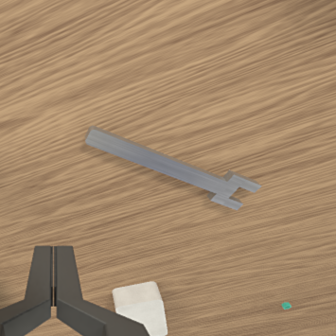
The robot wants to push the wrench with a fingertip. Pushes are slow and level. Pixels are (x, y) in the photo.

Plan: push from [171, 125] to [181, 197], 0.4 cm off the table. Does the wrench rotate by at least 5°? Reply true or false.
true
